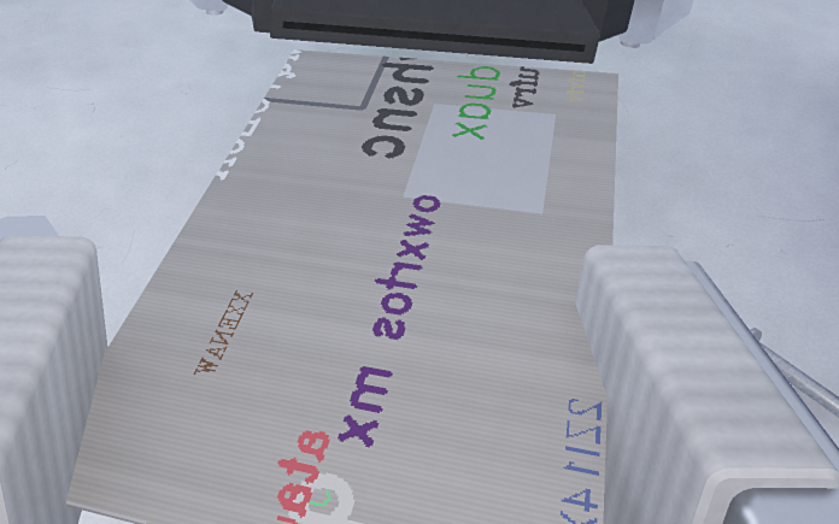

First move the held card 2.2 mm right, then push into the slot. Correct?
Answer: Not yet. That move goes the wrong way. Swing the held card's rear end 12.9 degrees right and 6.9 degrees toward the camera, pivoting on its tip. Roll it 6.4 degrees clockwise, as seen from its rear end. Move the held card 2.2 mm left. Then guide it straight in.
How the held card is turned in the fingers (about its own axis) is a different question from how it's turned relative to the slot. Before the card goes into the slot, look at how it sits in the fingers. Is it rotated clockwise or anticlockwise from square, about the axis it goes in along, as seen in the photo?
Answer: It's rotated anticlockwise from square.
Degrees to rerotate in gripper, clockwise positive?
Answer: +7.1°
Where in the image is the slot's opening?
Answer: (432, 36)
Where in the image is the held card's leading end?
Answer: (447, 62)
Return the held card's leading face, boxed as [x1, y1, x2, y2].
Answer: [302, 49, 609, 76]
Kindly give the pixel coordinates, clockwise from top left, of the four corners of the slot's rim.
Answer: (287, 21), (580, 44), (578, 51), (287, 28)
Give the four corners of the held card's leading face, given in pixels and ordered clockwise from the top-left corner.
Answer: (302, 49), (609, 72), (608, 76), (302, 54)
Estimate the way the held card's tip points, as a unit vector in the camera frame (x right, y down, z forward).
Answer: [0.28, -0.60, 0.75]
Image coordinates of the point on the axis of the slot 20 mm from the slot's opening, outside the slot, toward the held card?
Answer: (435, 82)
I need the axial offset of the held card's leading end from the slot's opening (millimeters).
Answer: 12.5
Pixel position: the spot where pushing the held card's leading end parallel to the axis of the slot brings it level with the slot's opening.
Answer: (444, 35)
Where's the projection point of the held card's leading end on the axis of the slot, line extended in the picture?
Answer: (434, 63)
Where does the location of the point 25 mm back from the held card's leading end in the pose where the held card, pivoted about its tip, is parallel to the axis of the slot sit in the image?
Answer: (455, 132)
